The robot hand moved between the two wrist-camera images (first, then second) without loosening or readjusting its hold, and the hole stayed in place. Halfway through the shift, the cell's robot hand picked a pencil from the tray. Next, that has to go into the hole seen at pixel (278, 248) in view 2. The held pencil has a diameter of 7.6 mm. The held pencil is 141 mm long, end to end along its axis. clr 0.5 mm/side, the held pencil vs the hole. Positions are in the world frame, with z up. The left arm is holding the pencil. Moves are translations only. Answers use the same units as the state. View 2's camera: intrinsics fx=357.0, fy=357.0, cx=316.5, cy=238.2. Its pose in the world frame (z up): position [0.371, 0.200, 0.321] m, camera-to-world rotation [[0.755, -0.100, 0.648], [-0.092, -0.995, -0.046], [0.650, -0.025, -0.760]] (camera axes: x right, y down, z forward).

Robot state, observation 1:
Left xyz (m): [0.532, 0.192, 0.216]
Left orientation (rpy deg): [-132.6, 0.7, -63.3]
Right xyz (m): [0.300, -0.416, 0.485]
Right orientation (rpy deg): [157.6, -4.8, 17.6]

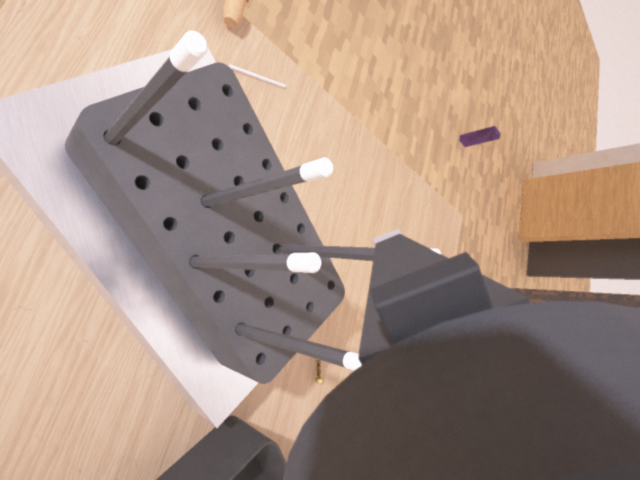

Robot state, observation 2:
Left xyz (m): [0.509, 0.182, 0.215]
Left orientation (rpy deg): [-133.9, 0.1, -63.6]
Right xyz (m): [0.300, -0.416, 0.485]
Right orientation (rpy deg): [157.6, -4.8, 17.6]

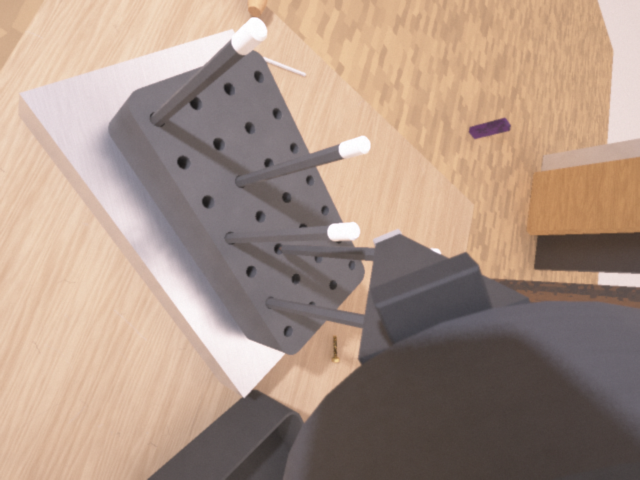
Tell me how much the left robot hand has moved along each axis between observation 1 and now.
[-0.023, -0.010, -0.001]
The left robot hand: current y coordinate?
0.182 m
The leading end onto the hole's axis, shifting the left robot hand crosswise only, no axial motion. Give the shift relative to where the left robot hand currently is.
[0.000, 0.000, 0.000]
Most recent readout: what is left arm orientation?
[-133.9, 0.1, -63.6]
